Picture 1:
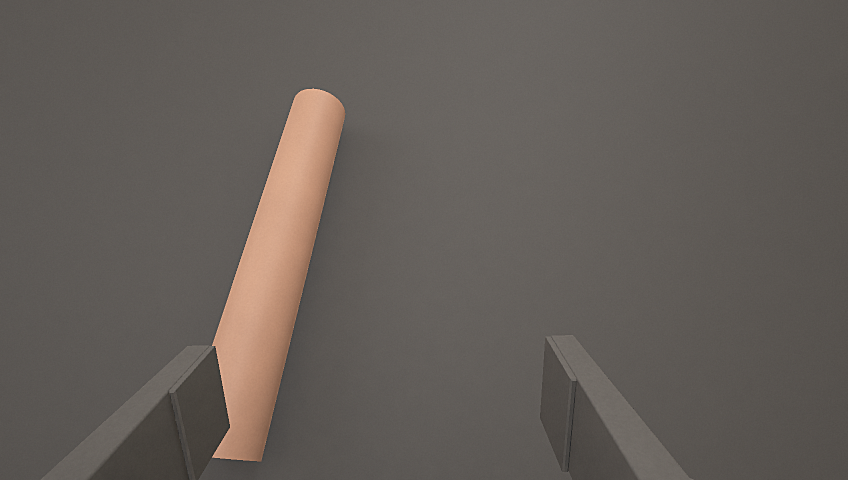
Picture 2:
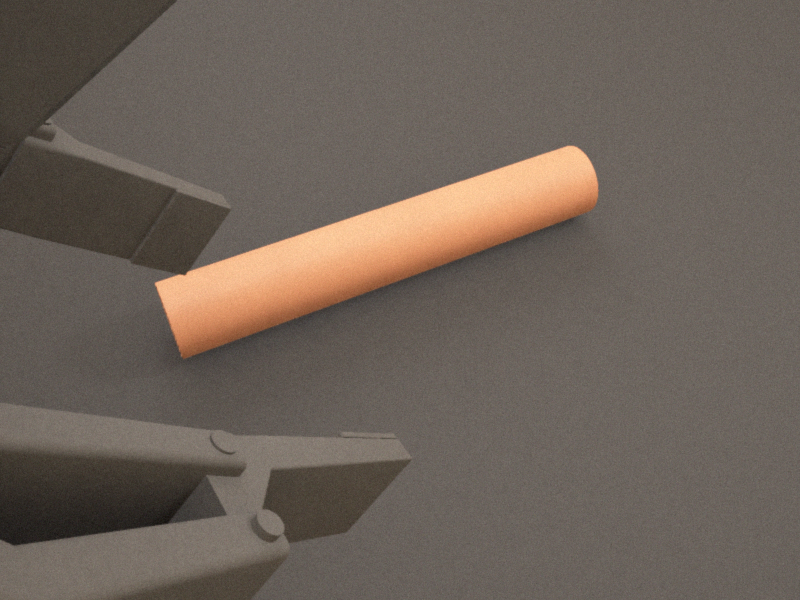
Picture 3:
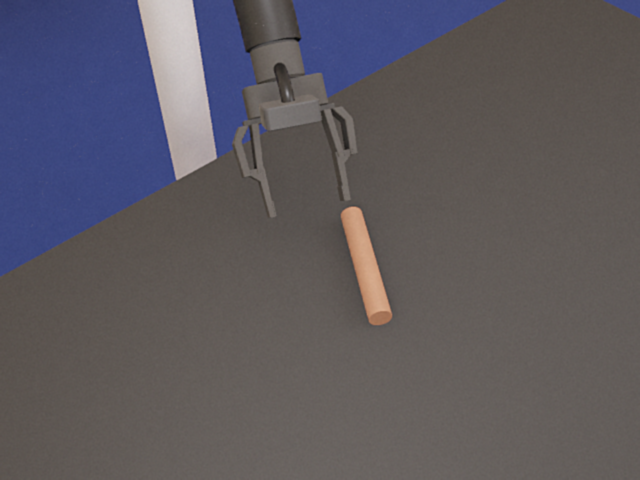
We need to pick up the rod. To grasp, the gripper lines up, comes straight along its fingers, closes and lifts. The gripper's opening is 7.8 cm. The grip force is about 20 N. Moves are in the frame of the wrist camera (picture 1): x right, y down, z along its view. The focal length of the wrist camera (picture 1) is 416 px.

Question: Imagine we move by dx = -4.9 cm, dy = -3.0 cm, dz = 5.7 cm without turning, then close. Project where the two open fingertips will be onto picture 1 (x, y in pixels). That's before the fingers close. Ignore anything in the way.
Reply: (167, 255) and (372, 250)

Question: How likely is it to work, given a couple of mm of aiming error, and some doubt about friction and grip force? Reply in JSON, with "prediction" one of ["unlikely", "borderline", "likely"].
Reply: {"prediction": "likely"}

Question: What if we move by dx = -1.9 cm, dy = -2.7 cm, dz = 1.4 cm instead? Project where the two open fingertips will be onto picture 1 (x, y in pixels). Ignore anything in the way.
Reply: (180, 272) and (460, 264)

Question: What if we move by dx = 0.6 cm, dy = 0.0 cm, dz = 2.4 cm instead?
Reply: (281, 360) and (538, 352)

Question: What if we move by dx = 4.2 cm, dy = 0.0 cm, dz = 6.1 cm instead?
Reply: (406, 331) and (605, 326)

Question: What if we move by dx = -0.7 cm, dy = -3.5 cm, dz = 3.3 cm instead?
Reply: (252, 242) and (493, 235)
